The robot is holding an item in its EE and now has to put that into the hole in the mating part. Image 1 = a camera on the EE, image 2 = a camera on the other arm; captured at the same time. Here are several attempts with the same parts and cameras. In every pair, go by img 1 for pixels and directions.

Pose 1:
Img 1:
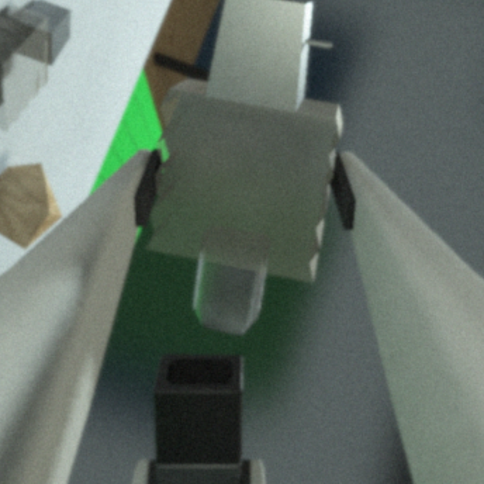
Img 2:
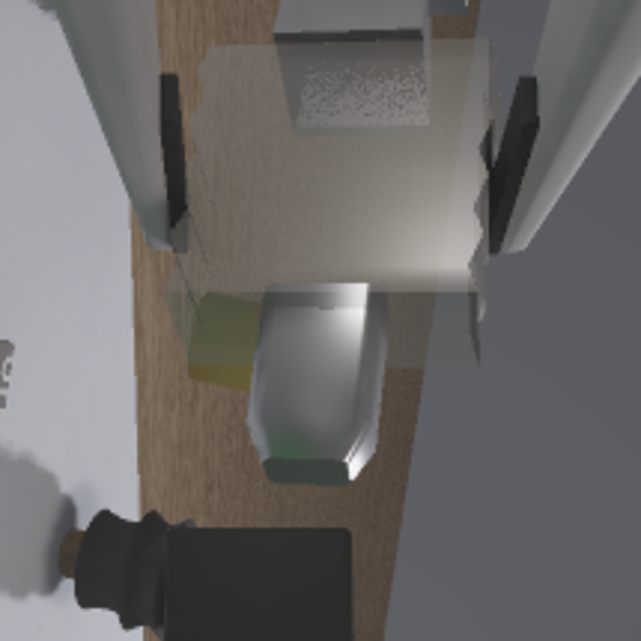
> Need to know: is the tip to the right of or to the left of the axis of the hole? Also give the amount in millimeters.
5.2 mm right
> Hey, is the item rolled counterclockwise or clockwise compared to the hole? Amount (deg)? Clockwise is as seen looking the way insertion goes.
10° clockwise

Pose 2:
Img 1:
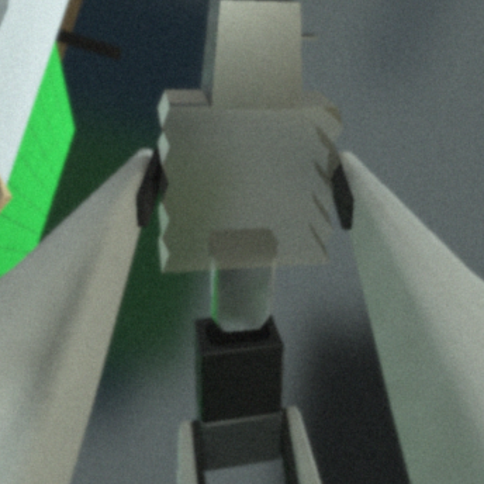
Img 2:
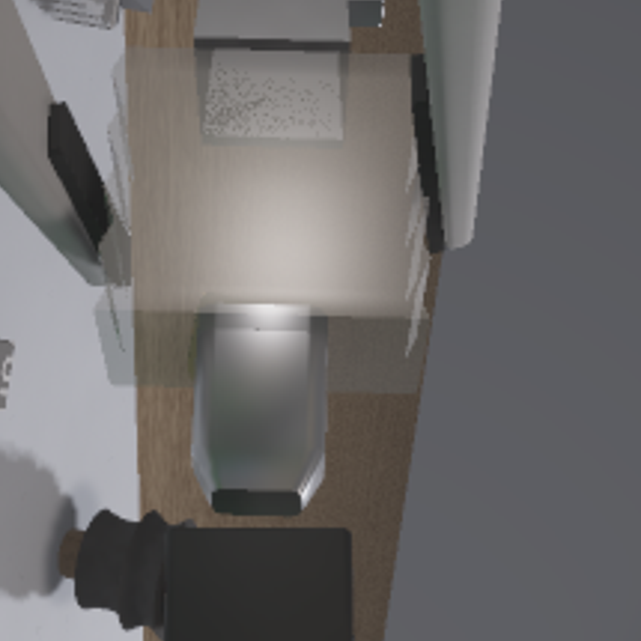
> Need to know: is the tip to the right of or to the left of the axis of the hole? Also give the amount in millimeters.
0.3 mm right
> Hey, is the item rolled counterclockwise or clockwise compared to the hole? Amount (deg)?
1° clockwise

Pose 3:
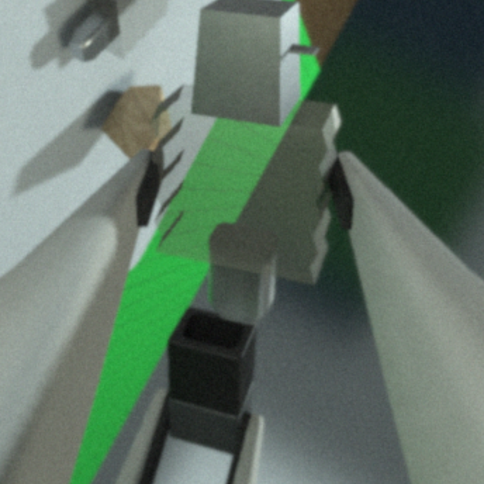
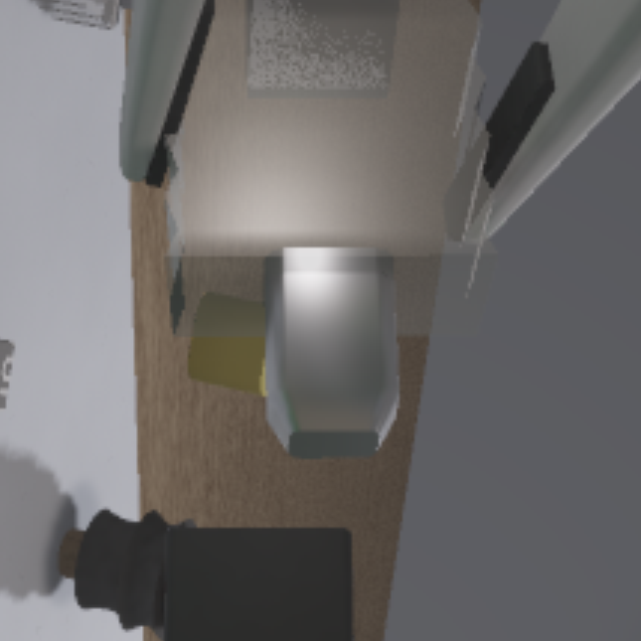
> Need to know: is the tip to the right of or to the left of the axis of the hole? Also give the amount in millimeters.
6.2 mm right
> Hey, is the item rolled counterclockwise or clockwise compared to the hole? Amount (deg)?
0°
